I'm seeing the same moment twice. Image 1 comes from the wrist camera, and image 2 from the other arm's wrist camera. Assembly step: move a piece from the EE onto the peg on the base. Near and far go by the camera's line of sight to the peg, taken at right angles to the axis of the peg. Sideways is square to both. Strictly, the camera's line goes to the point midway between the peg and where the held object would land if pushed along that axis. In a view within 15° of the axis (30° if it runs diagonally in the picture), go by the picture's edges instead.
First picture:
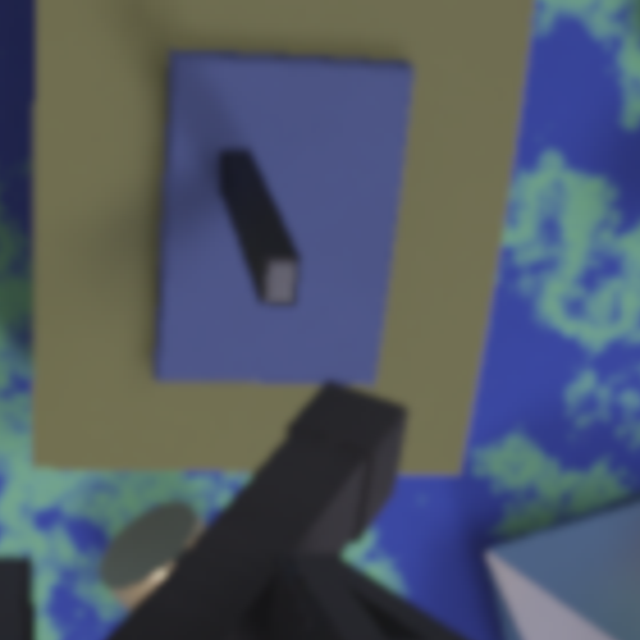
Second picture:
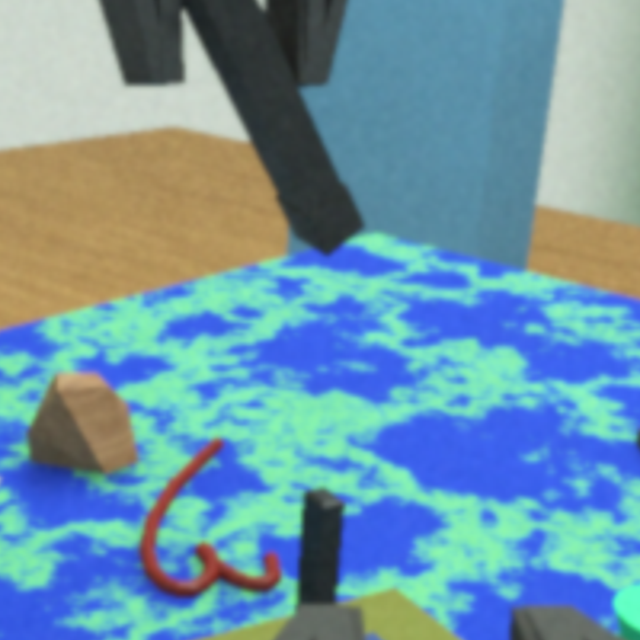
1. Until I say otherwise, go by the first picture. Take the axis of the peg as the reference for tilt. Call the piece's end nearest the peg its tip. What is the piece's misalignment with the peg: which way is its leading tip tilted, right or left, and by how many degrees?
Right, 33 degrees
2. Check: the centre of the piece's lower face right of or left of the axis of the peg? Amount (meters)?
right, 0.0022 m
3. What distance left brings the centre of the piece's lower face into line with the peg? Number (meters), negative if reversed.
0.0022
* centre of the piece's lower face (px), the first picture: (361, 437)
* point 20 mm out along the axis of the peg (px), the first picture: (304, 342)
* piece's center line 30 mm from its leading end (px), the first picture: (233, 596)
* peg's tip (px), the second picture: (324, 494)
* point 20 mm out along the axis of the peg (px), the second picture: (330, 404)
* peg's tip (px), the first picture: (280, 283)
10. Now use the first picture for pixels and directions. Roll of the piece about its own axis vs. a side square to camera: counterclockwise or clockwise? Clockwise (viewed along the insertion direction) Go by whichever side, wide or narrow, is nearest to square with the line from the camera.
counterclockwise
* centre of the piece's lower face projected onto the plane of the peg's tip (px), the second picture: (311, 484)
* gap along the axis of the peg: 0.0539 m
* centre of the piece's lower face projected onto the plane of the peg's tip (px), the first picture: (284, 251)
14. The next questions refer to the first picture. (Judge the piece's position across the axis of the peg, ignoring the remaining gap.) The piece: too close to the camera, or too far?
Too close
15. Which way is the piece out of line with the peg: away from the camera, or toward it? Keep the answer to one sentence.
It is out of line toward the camera.
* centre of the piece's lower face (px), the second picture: (329, 231)
